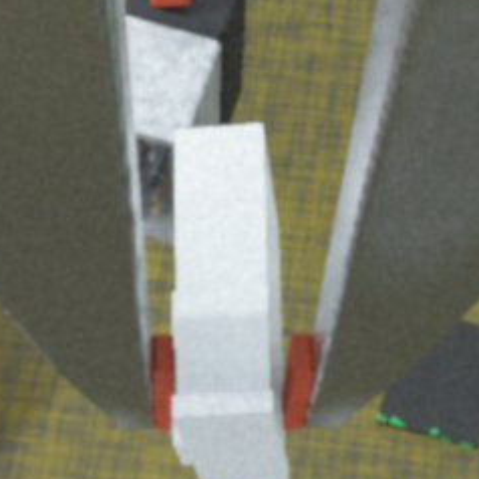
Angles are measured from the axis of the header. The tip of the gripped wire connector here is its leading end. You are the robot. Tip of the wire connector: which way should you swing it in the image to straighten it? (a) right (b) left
a
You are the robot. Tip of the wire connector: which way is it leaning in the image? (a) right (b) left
b
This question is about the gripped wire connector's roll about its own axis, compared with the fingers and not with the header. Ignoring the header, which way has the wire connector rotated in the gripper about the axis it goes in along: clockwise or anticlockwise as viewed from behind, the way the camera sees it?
anticlockwise
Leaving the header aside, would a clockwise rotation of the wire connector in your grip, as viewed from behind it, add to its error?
No
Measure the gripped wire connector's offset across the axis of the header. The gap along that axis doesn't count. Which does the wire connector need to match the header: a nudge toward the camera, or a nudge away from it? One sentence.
It needs a nudge away from the camera.
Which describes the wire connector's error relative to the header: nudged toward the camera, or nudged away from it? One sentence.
It's nudged toward the camera.
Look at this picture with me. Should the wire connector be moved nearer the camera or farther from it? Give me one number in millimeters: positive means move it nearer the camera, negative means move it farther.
-14.3 mm
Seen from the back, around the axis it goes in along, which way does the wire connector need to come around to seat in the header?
Clockwise
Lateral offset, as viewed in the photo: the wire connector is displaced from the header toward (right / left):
Right
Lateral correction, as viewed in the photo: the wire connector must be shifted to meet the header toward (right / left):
Left
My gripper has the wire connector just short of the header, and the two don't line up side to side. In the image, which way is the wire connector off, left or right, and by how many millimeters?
Right, 9.3 mm
